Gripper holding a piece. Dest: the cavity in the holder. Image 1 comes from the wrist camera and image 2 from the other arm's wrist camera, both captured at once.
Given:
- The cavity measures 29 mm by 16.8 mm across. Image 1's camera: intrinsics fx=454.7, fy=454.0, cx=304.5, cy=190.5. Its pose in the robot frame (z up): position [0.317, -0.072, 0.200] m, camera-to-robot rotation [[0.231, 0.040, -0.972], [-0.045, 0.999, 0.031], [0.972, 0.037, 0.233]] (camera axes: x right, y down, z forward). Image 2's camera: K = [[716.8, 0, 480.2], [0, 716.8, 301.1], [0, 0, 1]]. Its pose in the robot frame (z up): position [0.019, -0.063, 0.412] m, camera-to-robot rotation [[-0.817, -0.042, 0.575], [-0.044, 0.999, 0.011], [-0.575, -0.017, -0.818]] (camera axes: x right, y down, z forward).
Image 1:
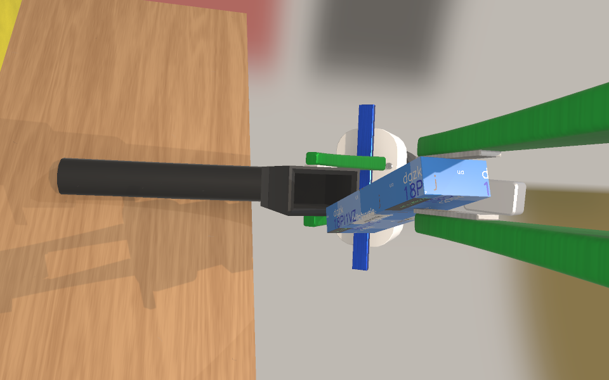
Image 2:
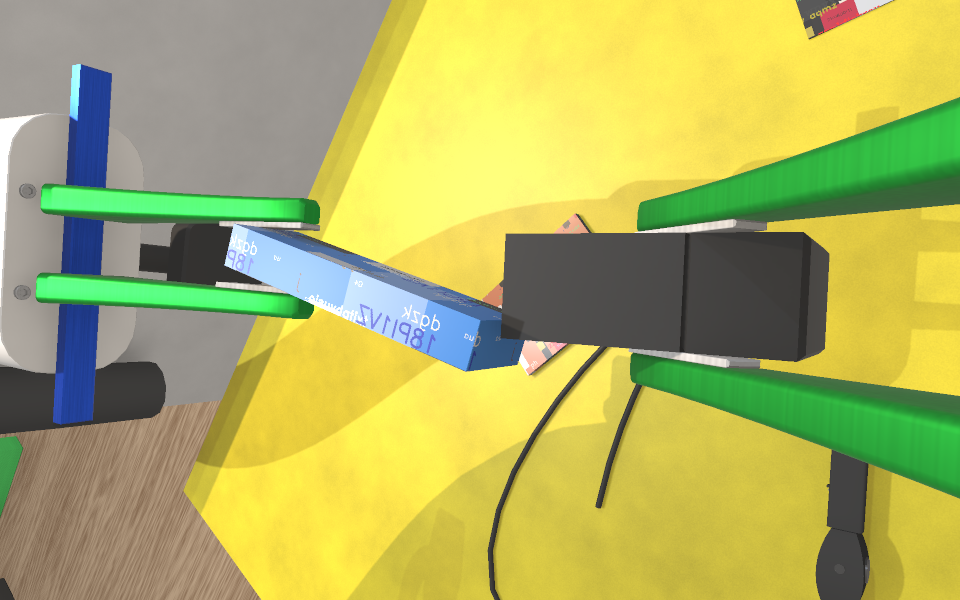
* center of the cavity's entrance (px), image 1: [324, 191]
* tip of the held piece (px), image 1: [350, 220]
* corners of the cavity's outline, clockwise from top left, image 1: [296, 172], [353, 175], [352, 209], [294, 208]
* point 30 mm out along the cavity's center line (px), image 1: [349, 194]
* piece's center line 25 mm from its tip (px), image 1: [373, 211]
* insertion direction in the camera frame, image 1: [-0.30, -0.04, 0.95]
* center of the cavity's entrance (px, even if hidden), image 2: [538, 288]
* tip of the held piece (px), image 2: [500, 344]
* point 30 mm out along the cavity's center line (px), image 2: [437, 285]
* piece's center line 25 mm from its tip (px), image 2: [417, 310]
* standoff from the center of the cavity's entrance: 2.9 mm
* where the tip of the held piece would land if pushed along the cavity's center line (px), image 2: [511, 345]
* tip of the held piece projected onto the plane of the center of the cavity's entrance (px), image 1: [347, 220]

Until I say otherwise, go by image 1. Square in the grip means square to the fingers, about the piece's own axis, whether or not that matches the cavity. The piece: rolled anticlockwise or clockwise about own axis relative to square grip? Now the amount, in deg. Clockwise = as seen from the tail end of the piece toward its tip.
0°

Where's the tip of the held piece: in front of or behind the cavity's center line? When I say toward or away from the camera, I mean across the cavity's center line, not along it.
behind

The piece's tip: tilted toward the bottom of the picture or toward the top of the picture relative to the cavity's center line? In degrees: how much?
down, 15°

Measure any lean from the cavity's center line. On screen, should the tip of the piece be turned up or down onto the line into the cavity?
up

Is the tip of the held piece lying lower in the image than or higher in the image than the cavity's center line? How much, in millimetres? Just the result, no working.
lower, 11.2 mm

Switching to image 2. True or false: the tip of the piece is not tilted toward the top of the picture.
True

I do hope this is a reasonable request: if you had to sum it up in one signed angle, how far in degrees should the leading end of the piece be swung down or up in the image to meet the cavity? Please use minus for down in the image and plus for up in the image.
+15°

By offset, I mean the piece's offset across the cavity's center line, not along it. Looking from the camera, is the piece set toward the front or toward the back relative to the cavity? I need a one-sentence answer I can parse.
It is set toward the front.
